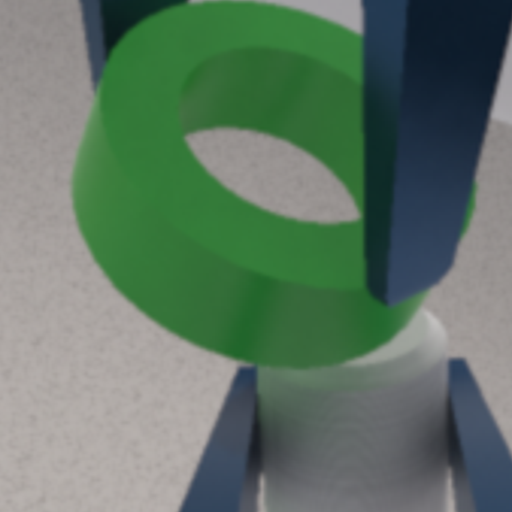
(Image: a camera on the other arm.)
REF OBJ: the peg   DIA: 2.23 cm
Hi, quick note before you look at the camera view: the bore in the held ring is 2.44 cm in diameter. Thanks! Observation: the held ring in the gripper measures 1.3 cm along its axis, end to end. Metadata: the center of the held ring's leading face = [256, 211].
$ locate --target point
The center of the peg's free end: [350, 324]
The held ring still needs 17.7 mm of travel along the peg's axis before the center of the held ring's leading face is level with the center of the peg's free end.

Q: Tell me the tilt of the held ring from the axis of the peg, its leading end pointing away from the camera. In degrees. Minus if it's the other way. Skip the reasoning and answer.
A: 24
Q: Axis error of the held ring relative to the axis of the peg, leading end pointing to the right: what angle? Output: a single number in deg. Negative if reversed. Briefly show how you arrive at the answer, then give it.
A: Leading end at [256, 211]
10 mm back along its center line: [286, 147]
If it were straight, that would be at [252, 123]
The difference has a component of 33.9 px to the right
At about 9.67 px/mm, that's 33.9 / 9.67 = 3.5 mm
Its rear end leans asin(3.5 / 10) = 20° that way, so its leading end points to the left
Answer: -20
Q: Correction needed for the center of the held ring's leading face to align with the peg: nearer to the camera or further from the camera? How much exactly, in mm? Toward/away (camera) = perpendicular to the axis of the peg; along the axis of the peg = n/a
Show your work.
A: Leading end at [256, 211], peg at [350, 324]
Gap along the axis ≈ 17.7 mm
Pushed straight on, it lands at [264, 359]
Its miss has a component of 30.3 px nearer to the camera
Scale that way ≈ 4.43 px/mm
Offset = 30.3 / 4.43 = 6.8 mm
Answer: Further, 6.8 mm
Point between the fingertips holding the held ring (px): [259, 205]
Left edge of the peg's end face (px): [272, 328]
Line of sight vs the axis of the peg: 61°
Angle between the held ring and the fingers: 24°
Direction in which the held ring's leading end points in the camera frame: [-0.34, 0.74, 0.58]
